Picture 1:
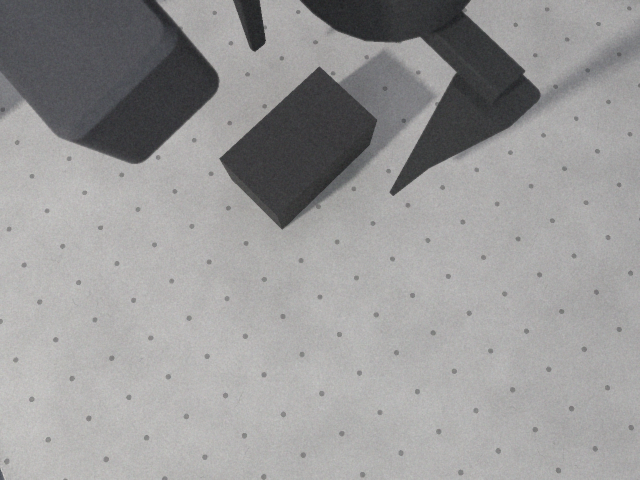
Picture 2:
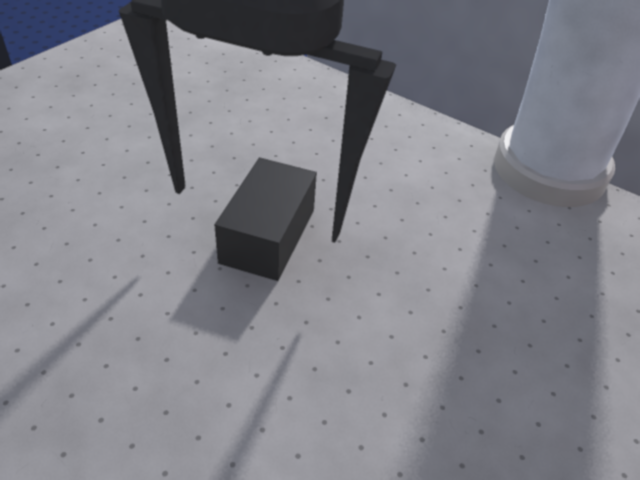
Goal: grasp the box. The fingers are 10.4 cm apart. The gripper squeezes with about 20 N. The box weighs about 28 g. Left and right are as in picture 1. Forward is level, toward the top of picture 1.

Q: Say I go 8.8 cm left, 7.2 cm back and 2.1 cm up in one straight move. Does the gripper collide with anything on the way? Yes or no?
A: No
